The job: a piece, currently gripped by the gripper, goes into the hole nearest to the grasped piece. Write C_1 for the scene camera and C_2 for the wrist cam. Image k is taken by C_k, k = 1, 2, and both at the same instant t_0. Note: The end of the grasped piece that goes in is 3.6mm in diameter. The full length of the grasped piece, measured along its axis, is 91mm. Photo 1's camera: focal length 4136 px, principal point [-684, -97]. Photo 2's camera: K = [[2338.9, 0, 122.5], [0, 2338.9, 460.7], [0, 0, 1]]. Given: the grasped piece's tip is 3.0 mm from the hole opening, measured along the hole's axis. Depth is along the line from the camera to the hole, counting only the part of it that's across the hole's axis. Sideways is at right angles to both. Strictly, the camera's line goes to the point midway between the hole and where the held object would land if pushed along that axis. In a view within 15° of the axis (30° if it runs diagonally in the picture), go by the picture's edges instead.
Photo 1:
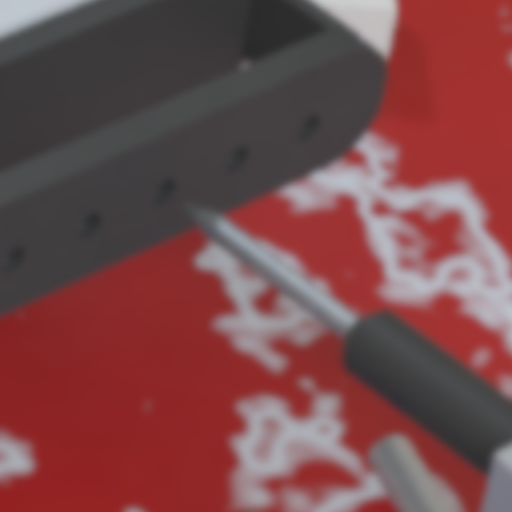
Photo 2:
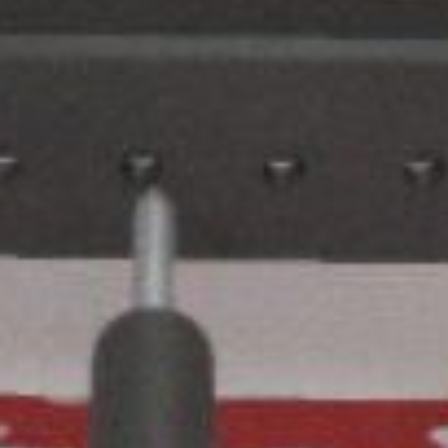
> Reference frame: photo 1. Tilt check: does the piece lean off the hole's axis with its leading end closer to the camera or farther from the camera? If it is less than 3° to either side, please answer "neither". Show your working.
If it were straight, the piece would be seen about 58° from end-on
It's seen about 57° from end-on
Its back end leans 58 - 57 = 1° closer to the camera, so its leading end points farther from the camera
=> neither
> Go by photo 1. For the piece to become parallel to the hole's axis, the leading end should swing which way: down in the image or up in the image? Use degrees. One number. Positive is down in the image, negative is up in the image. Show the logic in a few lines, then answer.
Leading end at [184, 204]
50 mm back along its center line: [453, 404]
If it were straight, that would be at [450, 415]
The difference has a component of 10.8 px up in the image
At about 7.84 px/mm, that's 10.8 / 7.84 = 1.4 mm
Its back end leans asin(1.4 / 50) = 2° that way, so its leading end points down in the image
=> -2
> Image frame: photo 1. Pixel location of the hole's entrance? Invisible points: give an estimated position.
[164, 192]
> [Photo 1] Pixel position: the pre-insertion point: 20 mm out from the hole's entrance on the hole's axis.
[265, 272]
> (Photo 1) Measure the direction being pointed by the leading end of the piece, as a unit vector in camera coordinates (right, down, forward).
[-0.54, -0.46, 0.70]
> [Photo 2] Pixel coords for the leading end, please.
[154, 187]
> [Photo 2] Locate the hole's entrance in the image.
[141, 167]
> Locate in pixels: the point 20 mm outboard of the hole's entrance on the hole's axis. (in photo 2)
[139, 264]
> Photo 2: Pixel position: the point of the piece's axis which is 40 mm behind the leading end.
[152, 390]
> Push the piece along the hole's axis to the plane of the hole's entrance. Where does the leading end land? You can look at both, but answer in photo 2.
[154, 174]
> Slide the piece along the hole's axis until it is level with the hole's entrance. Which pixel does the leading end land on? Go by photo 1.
[170, 193]
